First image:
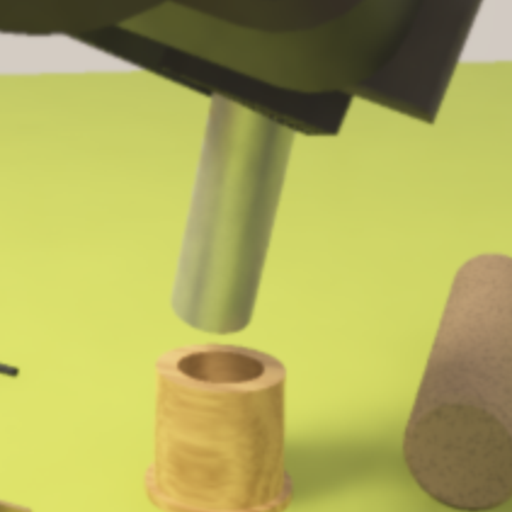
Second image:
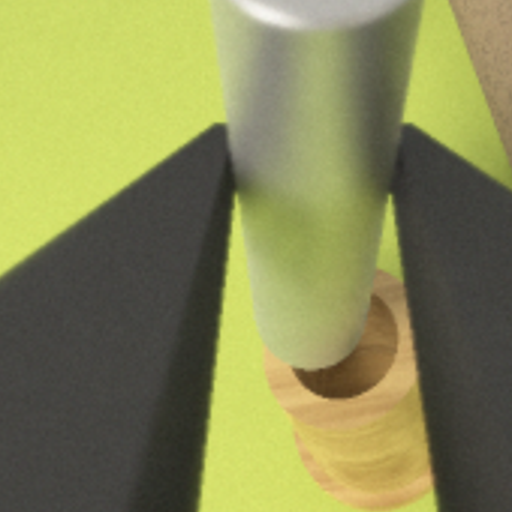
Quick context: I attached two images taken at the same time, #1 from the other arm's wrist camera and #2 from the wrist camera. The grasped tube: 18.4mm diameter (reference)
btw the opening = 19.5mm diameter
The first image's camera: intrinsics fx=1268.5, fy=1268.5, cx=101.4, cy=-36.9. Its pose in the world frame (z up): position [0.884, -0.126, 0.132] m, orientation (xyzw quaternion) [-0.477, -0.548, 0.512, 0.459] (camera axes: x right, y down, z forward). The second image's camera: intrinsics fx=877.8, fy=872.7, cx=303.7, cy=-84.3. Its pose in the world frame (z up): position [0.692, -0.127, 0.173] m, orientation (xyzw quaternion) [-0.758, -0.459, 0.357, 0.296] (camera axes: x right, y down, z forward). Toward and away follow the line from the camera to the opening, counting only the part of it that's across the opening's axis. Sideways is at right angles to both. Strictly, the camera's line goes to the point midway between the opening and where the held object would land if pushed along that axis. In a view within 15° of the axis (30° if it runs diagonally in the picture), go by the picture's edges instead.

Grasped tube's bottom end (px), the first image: (211, 307)
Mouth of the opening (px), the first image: (220, 366)
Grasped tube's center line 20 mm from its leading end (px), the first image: (228, 231)
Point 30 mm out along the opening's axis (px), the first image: (223, 233)
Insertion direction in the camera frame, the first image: [-0.01, 1.00, 0.06]
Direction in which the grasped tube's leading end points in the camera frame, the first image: [-0.15, 0.92, 0.37]
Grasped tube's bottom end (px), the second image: (310, 307)
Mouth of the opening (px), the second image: (343, 340)
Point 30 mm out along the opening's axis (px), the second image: (294, 243)
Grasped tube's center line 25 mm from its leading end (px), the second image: (311, 253)
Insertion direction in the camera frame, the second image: [0.27, 0.78, 0.57]
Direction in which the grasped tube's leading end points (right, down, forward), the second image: [0.00, 0.65, 0.76]
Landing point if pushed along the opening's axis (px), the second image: (331, 348)
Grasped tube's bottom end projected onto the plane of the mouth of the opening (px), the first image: (210, 366)
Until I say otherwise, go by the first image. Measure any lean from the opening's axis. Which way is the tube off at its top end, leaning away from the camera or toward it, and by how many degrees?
Toward the camera, 18°
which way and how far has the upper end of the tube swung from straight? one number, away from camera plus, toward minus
-18°
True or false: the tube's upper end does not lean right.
false
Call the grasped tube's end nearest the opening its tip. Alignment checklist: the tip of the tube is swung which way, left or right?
left
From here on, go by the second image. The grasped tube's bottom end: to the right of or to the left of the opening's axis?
Left
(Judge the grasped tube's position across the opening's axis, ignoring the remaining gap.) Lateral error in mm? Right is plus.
-2.3 mm
